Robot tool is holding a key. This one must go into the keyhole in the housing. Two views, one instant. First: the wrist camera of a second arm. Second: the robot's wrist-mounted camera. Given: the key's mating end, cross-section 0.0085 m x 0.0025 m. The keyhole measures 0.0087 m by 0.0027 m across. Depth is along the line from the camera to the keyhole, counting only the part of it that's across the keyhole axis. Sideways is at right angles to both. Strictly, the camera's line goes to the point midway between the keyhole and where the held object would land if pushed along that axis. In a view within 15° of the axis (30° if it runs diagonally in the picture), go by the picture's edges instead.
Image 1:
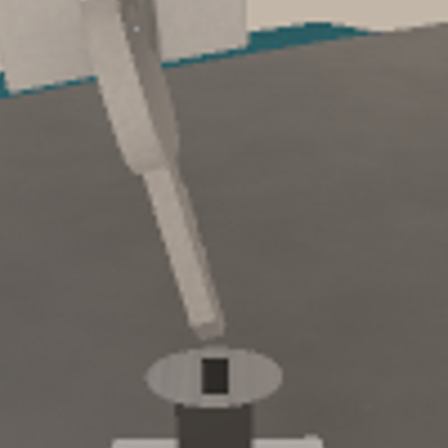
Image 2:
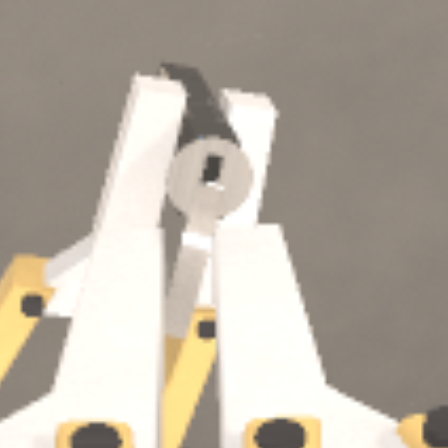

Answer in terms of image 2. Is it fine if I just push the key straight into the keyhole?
Not yet. Swing the key's rear end 13° right and 9° farther from the camera, pivoting on its tip. Then slide it straight in.
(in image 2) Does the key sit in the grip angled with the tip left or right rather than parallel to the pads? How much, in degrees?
Right, 7°
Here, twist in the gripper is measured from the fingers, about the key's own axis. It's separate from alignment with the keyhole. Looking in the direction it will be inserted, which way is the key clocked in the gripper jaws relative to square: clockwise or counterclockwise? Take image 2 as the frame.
Clockwise
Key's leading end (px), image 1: (213, 332)
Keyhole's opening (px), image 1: (214, 375)
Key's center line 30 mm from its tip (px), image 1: (127, 56)
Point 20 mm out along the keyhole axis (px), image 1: (211, 193)
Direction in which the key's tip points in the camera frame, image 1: [0.27, 0.93, 0.25]
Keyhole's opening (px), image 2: (209, 179)
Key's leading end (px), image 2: (214, 190)
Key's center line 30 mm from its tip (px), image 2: (191, 264)
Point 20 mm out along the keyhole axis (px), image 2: (232, 229)
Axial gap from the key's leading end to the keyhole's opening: 5 mm
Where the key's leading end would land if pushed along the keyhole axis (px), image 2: (209, 179)
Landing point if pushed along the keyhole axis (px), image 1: (214, 375)
